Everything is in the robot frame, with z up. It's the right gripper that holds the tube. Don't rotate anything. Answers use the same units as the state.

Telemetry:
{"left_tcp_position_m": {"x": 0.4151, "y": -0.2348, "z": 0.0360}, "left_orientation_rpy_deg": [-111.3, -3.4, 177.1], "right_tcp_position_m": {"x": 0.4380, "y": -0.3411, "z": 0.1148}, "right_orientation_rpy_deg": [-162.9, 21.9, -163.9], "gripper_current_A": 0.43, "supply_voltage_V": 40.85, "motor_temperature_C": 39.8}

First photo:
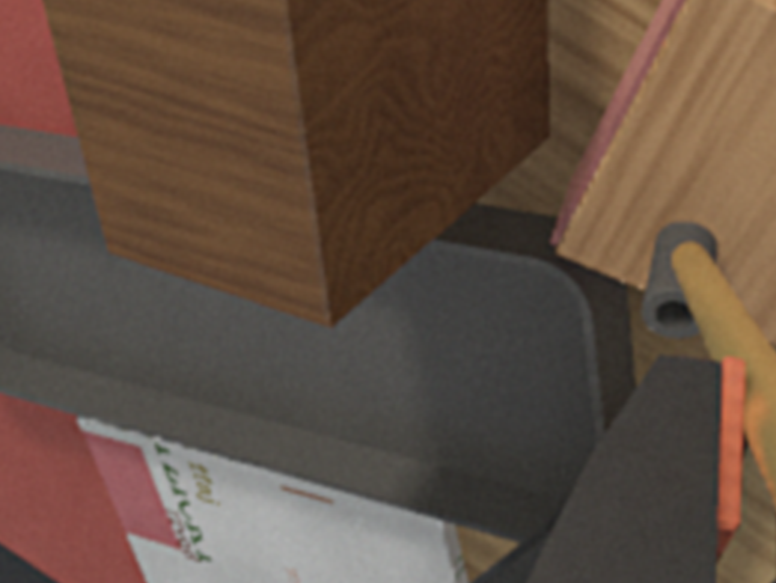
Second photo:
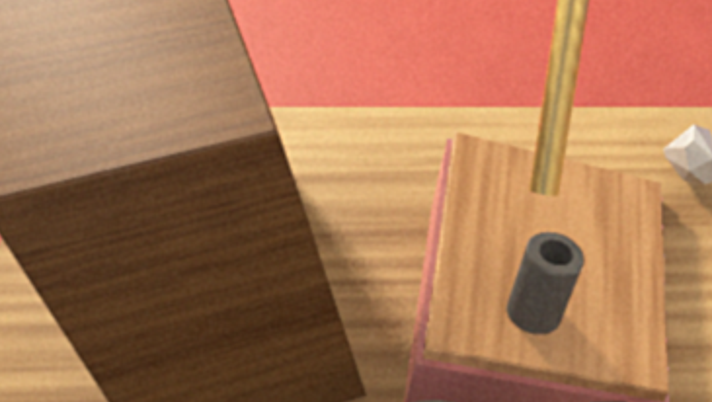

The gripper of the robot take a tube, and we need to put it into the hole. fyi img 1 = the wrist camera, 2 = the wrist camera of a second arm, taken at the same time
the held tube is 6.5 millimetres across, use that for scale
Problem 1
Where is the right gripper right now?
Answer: {"x": 0.4380, "y": -0.3411, "z": 0.1148}

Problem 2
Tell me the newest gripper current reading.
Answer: 0.43 A

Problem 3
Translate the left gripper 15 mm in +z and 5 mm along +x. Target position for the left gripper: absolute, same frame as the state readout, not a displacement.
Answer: {"x": 0.4201, "y": -0.2348, "z": 0.0510}
